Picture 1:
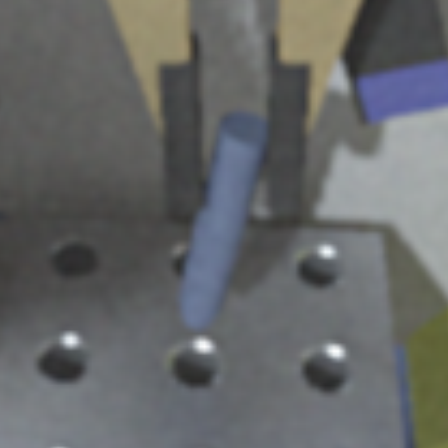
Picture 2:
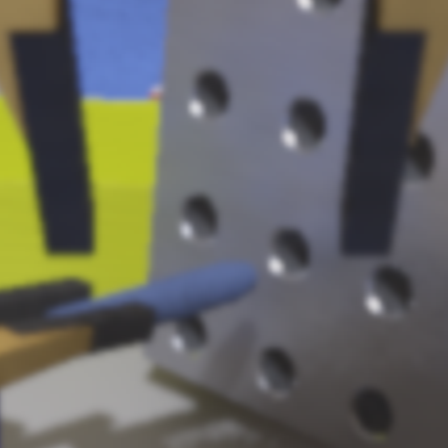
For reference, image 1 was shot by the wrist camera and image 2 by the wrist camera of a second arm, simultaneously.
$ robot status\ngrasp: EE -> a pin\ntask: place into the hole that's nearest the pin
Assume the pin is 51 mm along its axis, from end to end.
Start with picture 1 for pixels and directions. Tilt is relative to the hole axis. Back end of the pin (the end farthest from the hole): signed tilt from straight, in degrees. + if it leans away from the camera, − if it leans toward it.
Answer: 6°
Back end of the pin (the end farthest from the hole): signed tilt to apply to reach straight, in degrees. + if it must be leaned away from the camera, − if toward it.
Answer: -6°
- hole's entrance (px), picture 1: (195, 365)
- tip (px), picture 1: (197, 318)
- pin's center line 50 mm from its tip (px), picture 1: (244, 133)
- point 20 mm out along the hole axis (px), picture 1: (199, 311)
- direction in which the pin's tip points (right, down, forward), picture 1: [-0.19, 0.60, 0.78]
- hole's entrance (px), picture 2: (289, 252)
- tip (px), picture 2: (248, 275)
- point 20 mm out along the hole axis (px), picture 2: (229, 267)
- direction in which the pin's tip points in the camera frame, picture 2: [0.78, -0.32, 0.54]
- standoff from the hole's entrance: 13.4 mm
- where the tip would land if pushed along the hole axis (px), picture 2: (288, 265)
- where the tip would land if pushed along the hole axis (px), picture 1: (194, 353)
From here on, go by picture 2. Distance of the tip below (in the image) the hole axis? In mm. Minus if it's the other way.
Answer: 2.7
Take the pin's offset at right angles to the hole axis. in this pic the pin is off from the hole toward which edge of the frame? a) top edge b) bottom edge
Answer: b
